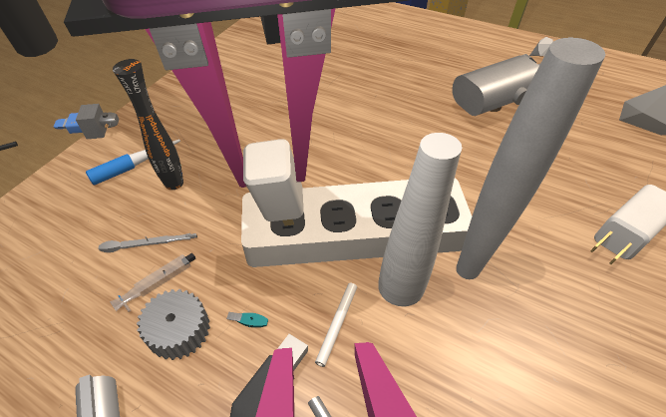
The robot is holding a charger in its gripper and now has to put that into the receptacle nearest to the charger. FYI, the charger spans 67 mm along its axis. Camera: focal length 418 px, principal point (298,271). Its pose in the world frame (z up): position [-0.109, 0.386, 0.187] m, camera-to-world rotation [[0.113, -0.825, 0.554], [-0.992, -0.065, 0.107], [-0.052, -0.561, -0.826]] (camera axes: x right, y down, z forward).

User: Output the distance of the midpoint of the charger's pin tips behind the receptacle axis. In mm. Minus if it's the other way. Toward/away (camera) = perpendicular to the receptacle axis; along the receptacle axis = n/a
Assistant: -1
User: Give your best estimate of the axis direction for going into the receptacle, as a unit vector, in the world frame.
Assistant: [0.00, 0.00, -1.00]
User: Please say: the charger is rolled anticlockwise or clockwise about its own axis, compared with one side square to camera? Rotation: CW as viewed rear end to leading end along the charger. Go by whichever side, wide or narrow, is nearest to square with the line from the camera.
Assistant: clockwise
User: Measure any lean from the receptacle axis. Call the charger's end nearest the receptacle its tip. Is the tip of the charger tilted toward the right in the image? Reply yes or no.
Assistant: yes
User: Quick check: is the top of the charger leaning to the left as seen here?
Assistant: Yes.
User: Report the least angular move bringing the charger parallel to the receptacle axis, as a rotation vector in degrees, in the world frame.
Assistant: [5, 16, 0]
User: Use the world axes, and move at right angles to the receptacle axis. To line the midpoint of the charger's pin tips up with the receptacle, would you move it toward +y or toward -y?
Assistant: +y
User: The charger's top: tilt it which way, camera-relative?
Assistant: Away from the camera.
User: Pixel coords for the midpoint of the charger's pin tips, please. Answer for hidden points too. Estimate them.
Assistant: (289,216)
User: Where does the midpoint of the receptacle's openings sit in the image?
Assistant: (287,219)
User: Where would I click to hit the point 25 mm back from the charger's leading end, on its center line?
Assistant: (281,198)
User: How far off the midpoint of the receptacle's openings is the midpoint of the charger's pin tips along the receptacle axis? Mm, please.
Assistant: 4 mm
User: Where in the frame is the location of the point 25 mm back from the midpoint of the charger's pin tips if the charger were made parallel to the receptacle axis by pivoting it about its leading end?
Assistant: (286,188)
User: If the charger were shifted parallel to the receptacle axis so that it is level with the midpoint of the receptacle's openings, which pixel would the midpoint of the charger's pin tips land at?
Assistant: (289,219)
